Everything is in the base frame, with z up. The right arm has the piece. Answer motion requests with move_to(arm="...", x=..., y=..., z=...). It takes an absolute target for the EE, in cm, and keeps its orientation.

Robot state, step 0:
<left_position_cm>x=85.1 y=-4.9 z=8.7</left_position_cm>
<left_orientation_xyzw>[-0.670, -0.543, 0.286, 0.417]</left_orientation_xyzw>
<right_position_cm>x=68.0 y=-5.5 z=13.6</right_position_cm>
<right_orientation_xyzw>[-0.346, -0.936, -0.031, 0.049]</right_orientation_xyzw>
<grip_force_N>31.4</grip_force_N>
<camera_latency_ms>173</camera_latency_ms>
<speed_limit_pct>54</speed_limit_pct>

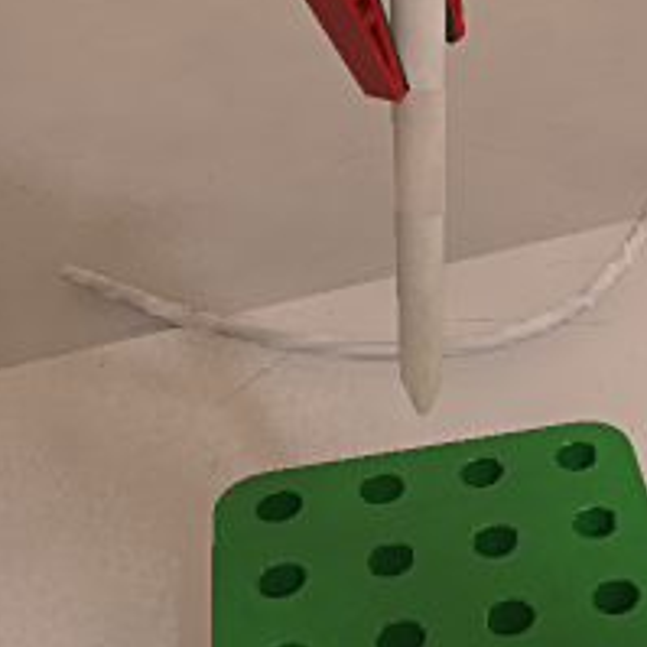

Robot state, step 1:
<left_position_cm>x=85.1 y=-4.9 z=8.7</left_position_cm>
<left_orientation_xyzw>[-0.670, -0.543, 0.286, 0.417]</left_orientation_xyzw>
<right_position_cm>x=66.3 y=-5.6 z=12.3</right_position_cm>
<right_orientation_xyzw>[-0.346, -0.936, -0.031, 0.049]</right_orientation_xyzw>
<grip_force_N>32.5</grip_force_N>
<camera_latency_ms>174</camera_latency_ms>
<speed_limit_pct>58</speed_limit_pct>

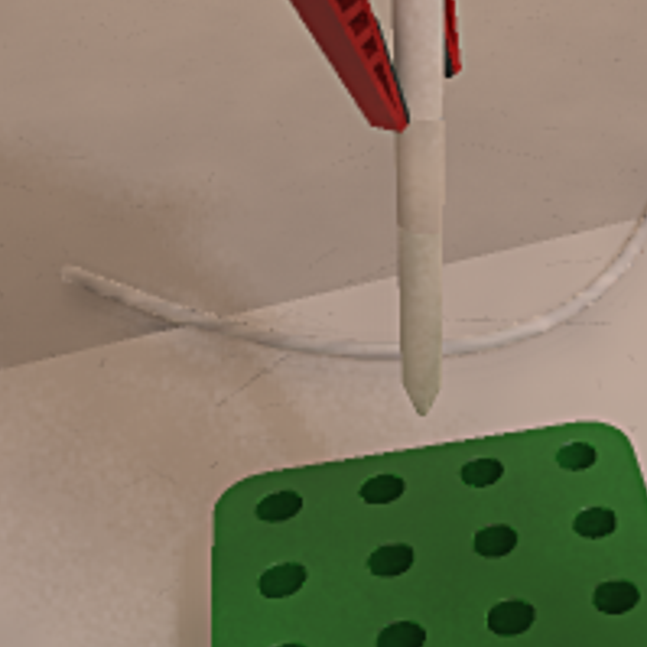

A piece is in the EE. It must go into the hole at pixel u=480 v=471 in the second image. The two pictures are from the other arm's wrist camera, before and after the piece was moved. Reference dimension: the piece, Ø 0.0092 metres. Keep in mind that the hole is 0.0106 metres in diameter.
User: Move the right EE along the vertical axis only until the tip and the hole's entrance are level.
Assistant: move_to(arm="right", x=66.3, y=-5.6, z=10.8)

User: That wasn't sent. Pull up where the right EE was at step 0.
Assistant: x=68.0 y=-5.5 z=13.6

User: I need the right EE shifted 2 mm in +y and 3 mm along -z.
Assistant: move_to(arm="right", x=66.3, y=-5.4, z=12.0)
